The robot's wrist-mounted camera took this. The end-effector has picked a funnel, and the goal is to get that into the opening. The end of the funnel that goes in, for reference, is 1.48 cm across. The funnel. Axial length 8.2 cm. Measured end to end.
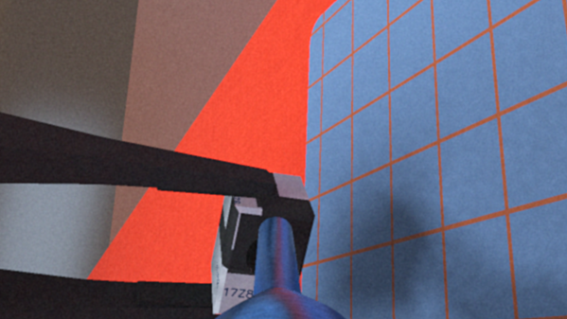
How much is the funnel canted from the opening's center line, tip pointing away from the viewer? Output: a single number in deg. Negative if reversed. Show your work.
If it were straight, the funnel would be seen about 30° from end-on
It's seen about 28° from end-on
Its tail end leans 30 - 28 = 2° toward the viewer, so its tip points away from the viewer
So: 2
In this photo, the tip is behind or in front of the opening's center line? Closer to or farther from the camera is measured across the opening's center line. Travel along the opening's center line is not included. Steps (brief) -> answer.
Tip at (275, 232), opening at (271, 257)
Gap along the axis ≈ 3.0 mm
Pushed straight in, it lands at (274, 227)
Its miss has a component of 27.6 px toward the viewer
Scale that way ≈ 2.44 px/mm
Offset = 27.6 / 2.44 = 11.3 mm
So: in front
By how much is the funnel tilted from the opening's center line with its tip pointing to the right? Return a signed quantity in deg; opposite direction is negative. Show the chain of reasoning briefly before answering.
Tip at (275, 232)
30 mm back along its center line: (276, 278)
If it were straight, that would be at (286, 279)
The difference has a component of 9.7 px to the left
At about 3.24 px/mm, that's 9.7 / 3.24 = 3.0 mm
Its tail end leans asin(3.0 / 30) = 6° that way, so its tip points to the right
So: 6
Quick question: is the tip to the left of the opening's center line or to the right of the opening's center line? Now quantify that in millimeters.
right, 3.5 mm
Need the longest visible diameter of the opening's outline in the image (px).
51 px
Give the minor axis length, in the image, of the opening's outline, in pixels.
44 px
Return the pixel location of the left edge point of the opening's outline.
(246, 263)
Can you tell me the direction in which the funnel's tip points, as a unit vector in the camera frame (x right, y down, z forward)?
[-0.04, -0.28, 0.96]
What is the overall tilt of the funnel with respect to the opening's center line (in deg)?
6°
